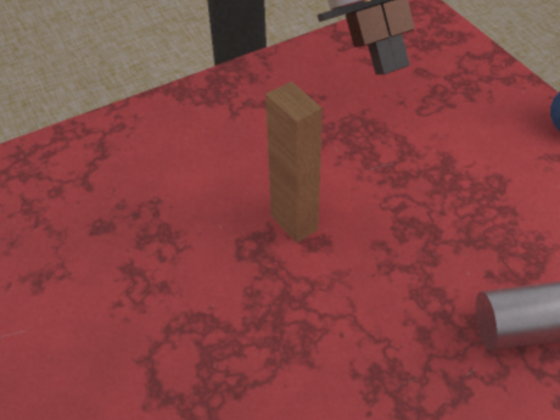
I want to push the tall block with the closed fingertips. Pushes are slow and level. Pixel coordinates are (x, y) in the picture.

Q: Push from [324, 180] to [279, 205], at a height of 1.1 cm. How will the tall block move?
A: It slides, and turns counterclockwise by about 60° (seen from above).

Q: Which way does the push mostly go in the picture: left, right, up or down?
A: left
